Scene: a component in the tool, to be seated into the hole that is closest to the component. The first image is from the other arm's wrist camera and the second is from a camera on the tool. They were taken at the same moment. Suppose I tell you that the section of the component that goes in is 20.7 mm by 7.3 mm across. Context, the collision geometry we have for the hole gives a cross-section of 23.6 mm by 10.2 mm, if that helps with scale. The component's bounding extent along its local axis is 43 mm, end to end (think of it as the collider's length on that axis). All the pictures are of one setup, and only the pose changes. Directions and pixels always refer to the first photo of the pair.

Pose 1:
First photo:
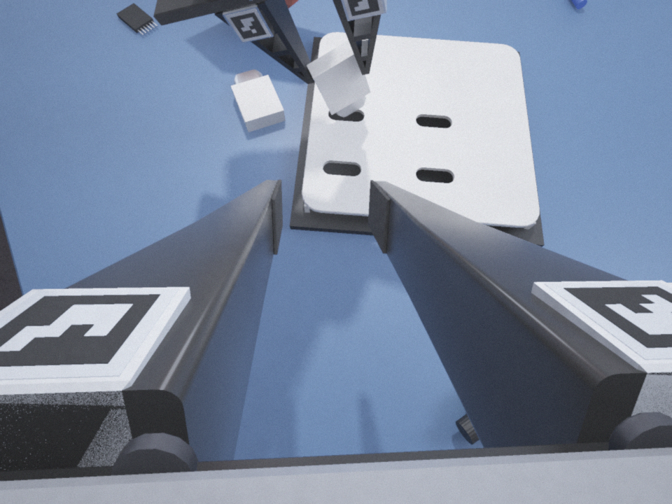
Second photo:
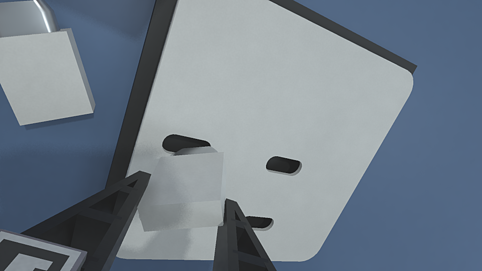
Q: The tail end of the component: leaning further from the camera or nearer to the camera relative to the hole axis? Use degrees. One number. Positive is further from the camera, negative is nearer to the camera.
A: -5.7

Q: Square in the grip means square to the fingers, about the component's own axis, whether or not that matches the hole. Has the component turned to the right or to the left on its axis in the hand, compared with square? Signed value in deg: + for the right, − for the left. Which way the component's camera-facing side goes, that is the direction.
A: 27.0
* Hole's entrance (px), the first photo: (346, 114)
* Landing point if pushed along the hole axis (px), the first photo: (351, 114)
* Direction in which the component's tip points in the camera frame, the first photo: [0.29, 0.27, 0.92]

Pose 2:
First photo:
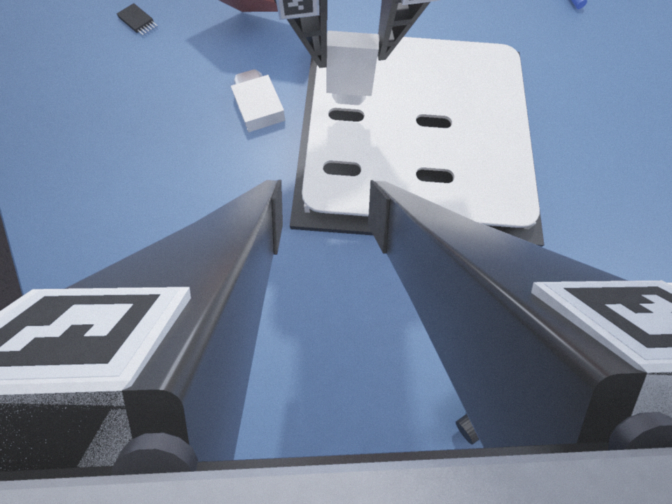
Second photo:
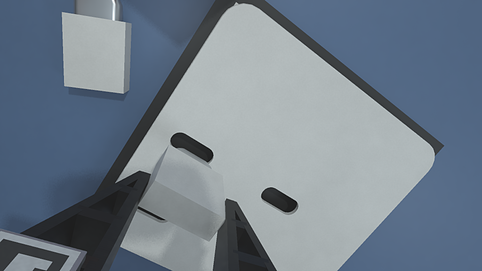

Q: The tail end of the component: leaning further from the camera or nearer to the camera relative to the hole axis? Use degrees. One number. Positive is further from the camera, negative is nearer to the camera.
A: 0.0

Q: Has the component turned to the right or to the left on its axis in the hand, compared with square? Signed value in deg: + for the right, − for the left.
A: -13.0
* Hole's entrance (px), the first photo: (346, 114)
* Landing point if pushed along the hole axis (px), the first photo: (347, 114)
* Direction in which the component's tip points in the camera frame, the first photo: [-0.02, 0.35, 0.93]

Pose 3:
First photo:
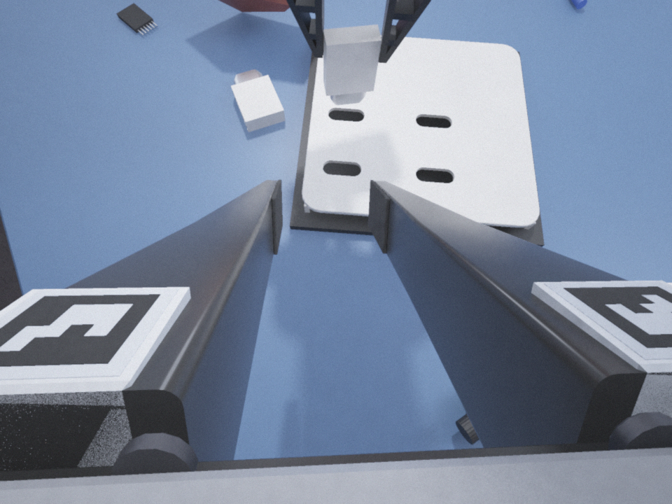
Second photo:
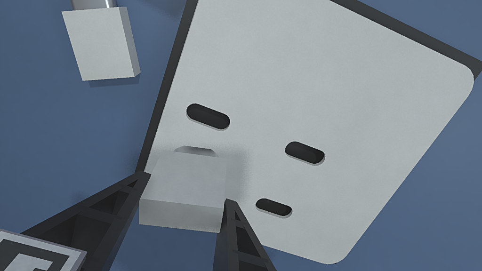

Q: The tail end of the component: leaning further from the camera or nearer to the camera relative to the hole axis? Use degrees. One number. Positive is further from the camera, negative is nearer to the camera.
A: 0.0

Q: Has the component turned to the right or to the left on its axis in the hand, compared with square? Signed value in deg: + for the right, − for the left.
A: 13.2
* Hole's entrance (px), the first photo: (346, 114)
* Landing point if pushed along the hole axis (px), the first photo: (345, 126)
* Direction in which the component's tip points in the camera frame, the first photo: [-0.03, 0.35, 0.94]

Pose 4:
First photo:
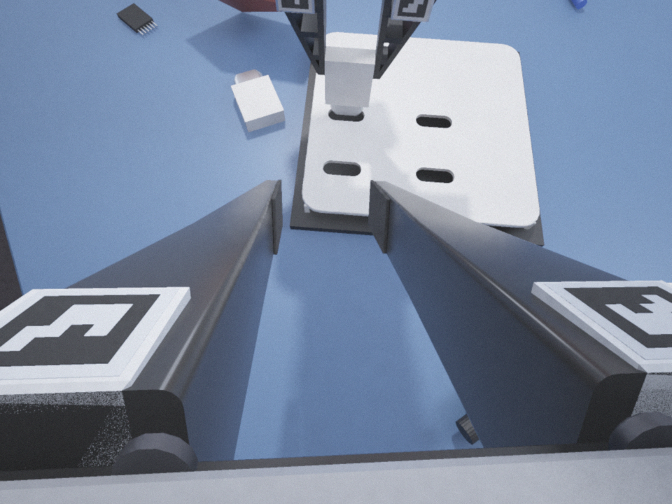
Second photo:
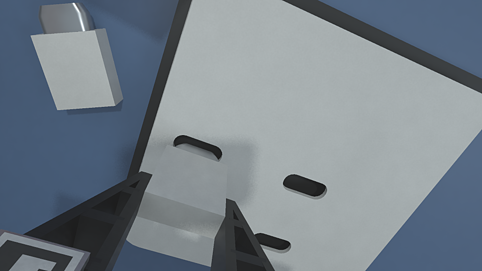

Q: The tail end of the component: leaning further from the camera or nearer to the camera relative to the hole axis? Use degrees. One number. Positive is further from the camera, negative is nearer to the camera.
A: 0.0

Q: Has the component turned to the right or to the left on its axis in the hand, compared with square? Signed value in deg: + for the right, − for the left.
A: 0.0
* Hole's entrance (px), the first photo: (346, 114)
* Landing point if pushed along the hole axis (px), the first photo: (346, 114)
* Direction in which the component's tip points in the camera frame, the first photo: [-0.02, 0.35, 0.94]

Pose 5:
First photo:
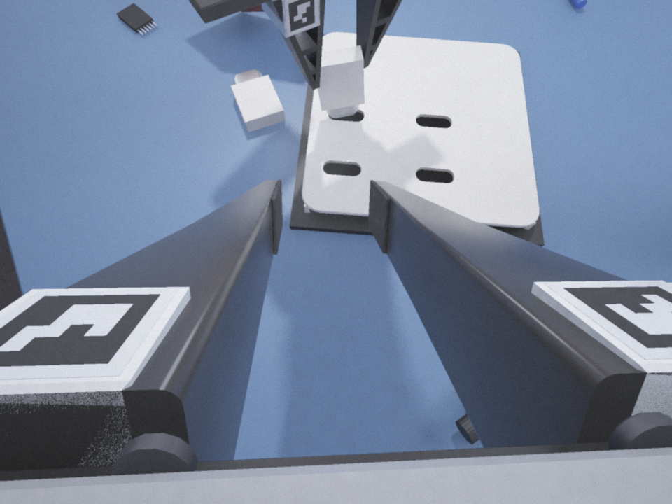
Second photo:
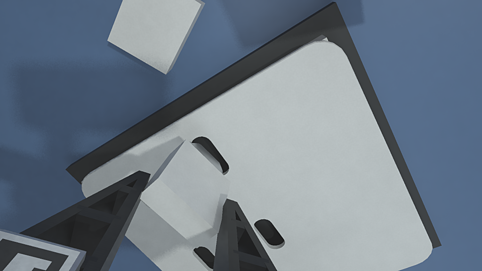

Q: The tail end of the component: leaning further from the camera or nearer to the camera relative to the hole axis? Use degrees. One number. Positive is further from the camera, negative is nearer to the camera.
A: 0.2

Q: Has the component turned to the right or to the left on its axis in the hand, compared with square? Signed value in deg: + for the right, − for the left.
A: -24.3
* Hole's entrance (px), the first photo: (346, 114)
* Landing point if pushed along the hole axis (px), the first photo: (343, 115)
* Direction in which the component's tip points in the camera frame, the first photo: [0.09, 0.36, 0.93]
